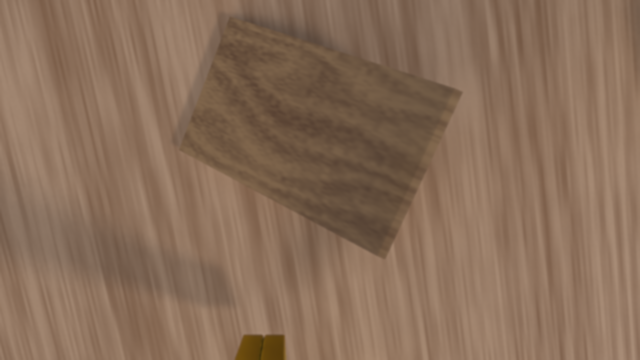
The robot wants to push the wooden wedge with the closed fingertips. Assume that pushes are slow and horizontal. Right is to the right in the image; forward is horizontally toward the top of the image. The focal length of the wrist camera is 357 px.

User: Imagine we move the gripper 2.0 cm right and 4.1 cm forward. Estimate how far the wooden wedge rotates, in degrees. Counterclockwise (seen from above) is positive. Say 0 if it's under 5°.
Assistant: 13
